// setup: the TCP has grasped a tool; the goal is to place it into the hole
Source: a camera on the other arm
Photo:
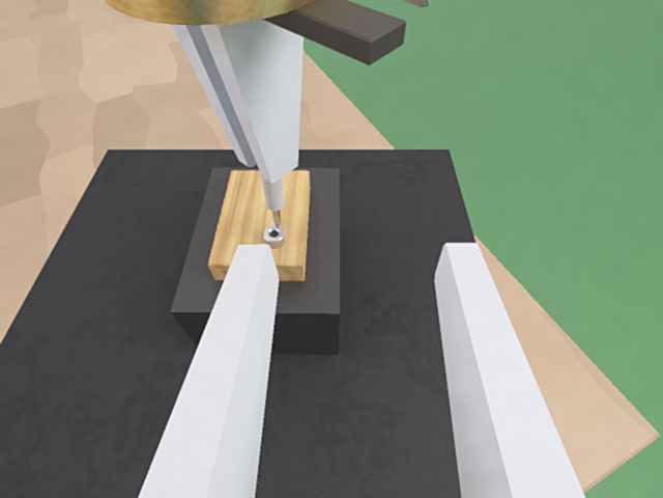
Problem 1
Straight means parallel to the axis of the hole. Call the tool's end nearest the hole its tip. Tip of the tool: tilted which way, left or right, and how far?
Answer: 2° to the left
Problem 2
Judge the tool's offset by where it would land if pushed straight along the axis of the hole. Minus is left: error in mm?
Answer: 3 mm
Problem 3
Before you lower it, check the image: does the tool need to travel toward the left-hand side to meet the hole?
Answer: Yes
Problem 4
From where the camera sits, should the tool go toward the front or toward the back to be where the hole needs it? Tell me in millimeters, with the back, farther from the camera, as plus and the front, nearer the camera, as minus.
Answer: -2 mm
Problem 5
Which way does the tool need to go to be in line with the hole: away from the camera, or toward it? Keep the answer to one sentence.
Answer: It needs to go toward the camera.
